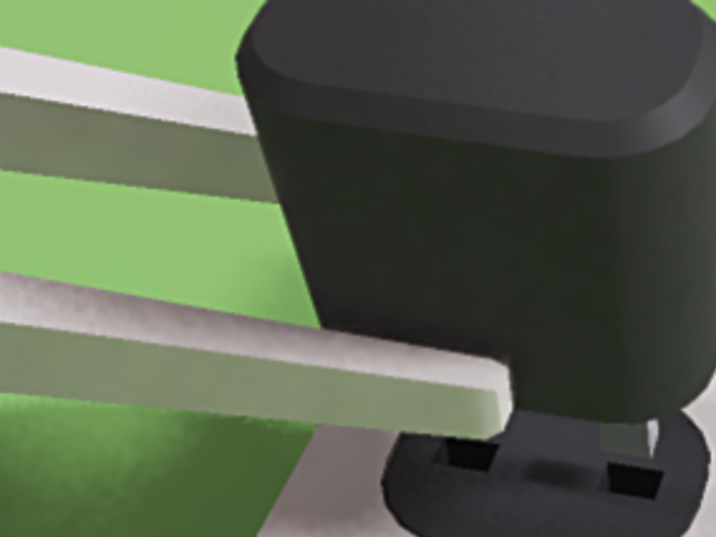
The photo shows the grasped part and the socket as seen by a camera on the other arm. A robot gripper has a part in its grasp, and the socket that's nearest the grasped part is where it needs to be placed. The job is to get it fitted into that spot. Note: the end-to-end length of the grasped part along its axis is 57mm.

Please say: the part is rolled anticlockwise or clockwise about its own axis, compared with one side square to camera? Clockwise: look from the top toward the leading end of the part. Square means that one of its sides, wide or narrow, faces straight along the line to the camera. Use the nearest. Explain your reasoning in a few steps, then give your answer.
Across its leading end, its midline runs from (436, 414) to (654, 449)
Square to the camera, that would run from (431, 448) to (655, 415)
So it's rolled about 23° clockwise
Answer: clockwise
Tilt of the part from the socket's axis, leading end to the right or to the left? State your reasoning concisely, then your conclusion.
Leading end at (544, 431)
50 mm back along its center line: (489, 94)
If it were straight, that would be at (507, 64)
The difference has a component of 20.4 px to the left
At about 10.33 px/mm, that's 20.4 / 10.33 = 2.0 mm
Its top leans asin(2.0 / 50) = 2° that way, so its leading end points to the right
Answer: right
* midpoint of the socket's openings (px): (548, 467)
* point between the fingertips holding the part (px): (549, 297)
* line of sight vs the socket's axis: 45 degrees
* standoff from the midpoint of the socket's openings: 6.3 mm
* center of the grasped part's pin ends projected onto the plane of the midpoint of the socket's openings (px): (548, 467)
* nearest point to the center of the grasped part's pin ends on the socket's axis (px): (544, 431)
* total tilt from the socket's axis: 6 degrees
